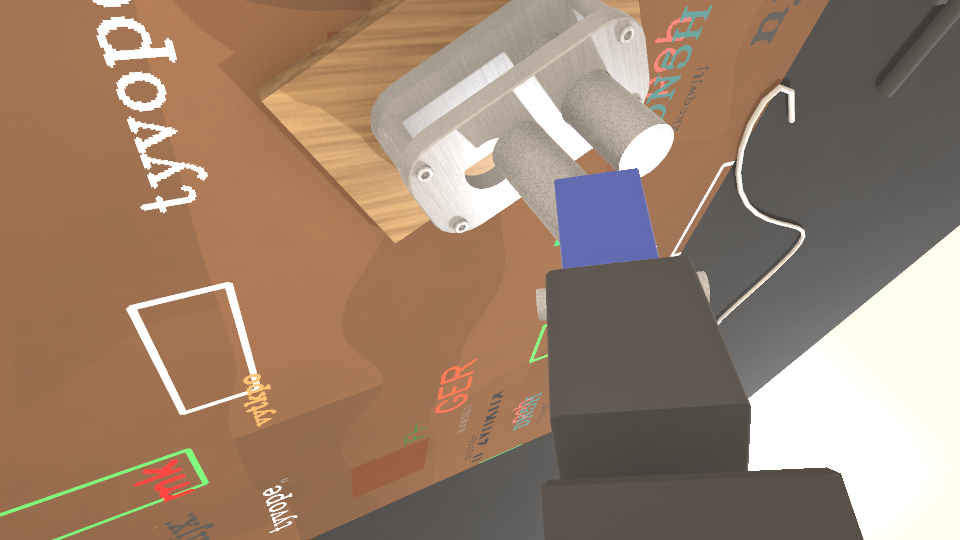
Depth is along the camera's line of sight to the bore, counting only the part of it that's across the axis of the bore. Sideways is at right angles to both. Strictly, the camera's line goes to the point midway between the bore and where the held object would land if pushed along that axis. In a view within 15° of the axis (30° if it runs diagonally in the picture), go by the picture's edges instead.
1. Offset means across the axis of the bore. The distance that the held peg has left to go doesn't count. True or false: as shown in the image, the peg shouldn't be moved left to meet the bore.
False
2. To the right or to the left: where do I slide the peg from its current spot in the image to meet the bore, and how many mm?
To the left, 7.6 mm
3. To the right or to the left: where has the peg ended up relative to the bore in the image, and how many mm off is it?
To the right, 7.6 mm
